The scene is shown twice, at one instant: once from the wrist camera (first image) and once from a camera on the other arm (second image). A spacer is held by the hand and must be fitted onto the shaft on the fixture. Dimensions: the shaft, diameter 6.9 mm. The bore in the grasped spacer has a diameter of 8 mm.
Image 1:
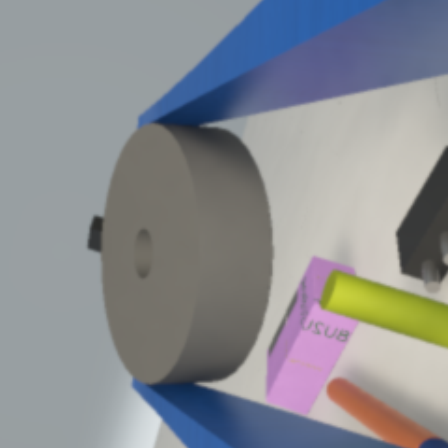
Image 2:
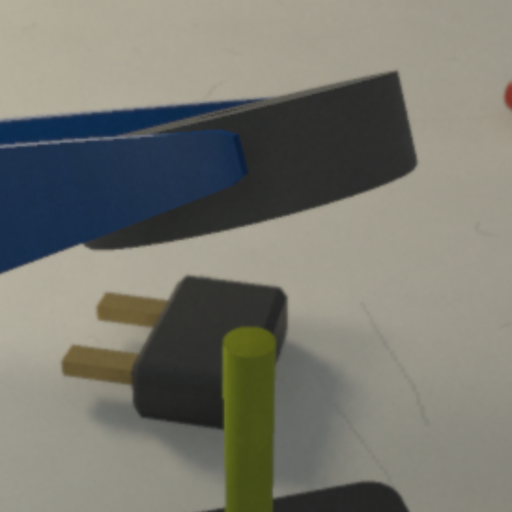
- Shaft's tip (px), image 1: [328, 289]
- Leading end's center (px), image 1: [208, 254]
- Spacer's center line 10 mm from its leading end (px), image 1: [150, 253]
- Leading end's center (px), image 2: [251, 203]
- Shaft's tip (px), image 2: [249, 341]
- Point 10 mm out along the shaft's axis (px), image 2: [249, 276]
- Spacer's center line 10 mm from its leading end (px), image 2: [231, 122]
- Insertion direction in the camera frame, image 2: [-0.02, 0.85, 0.52]
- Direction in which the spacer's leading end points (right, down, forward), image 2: [0.23, 0.96, 0.17]
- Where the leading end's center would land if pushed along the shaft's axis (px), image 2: [250, 340]
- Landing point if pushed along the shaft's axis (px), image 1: [327, 291]
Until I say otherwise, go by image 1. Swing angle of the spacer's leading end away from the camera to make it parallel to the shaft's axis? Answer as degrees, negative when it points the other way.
-21
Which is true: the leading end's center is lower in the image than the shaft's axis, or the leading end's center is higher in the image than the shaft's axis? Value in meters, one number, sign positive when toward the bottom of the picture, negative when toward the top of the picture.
0.0004
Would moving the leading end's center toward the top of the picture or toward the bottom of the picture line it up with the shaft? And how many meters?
0.0004 m up
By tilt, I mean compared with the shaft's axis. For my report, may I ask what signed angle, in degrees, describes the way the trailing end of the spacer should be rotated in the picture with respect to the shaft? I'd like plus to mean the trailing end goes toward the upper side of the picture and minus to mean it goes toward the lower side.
+15°
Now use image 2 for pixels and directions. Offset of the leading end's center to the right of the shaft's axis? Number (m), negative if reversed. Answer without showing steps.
0.0002
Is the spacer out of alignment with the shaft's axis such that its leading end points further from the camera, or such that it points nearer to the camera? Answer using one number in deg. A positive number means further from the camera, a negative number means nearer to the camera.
-22
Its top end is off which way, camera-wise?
Away from the camera.
